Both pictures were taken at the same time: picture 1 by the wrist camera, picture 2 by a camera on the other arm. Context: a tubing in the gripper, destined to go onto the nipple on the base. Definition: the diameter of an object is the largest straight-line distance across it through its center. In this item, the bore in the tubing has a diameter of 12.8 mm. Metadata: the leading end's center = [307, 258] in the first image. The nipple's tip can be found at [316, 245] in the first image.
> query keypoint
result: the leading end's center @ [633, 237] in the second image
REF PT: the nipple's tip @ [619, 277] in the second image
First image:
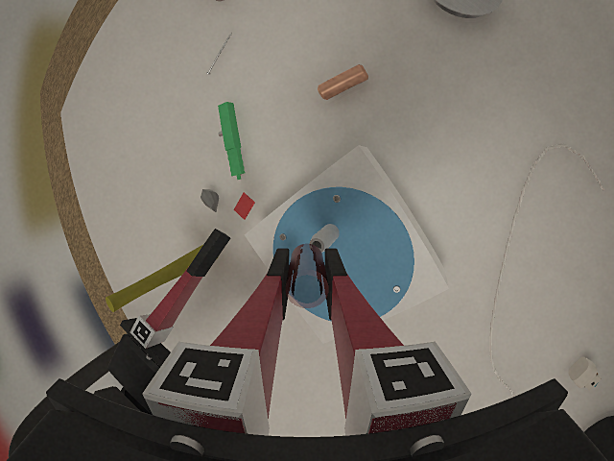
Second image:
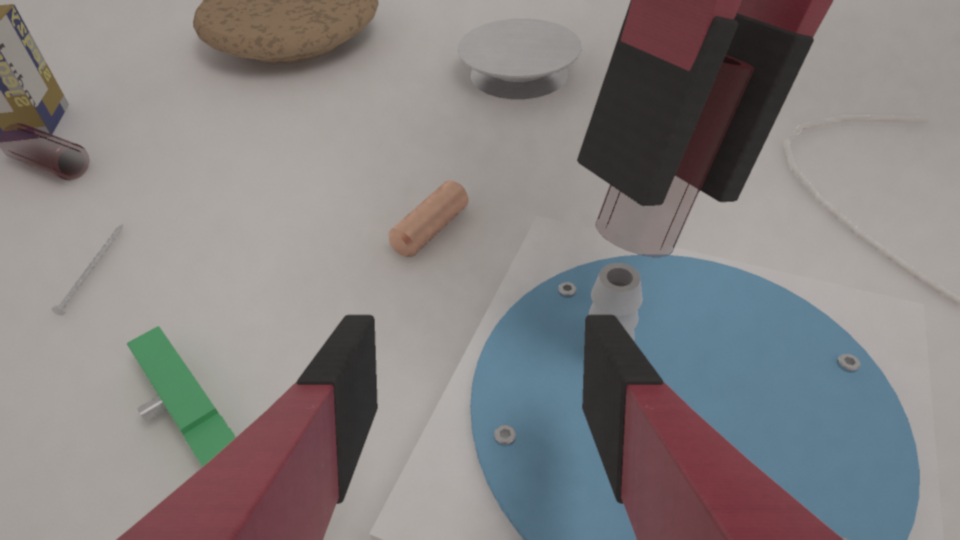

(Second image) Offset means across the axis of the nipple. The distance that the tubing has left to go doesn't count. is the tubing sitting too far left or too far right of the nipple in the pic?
too far right

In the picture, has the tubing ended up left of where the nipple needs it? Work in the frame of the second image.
No

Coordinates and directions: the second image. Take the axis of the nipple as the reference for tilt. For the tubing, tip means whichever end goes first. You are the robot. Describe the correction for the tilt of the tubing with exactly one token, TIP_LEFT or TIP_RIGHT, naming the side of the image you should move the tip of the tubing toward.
TIP_RIGHT

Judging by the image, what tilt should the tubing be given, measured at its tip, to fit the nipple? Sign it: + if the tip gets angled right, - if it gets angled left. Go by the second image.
12°

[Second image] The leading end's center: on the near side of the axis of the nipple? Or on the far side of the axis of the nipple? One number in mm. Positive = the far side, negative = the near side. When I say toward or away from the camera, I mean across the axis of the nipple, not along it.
-2.0

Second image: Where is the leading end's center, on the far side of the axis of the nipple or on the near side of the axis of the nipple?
Near side

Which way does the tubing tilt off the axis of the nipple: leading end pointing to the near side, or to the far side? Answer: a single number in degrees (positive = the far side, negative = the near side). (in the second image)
-19

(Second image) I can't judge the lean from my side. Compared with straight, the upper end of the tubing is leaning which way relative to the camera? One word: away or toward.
away
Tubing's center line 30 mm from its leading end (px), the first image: [307, 280]
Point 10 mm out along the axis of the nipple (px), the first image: [310, 251]
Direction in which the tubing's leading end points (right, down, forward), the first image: [0.00, -0.21, 0.98]
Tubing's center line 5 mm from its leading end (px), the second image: [641, 216]
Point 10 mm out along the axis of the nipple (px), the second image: [624, 246]
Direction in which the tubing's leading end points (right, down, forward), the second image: [-0.24, 0.84, 0.48]
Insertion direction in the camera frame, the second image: [0.04, 0.71, 0.71]
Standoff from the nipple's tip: 14.8 mm
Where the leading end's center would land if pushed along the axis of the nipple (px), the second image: [625, 284]
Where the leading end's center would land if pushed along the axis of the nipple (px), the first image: [316, 249]

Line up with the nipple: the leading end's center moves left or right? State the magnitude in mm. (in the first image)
Right, 0.3 mm
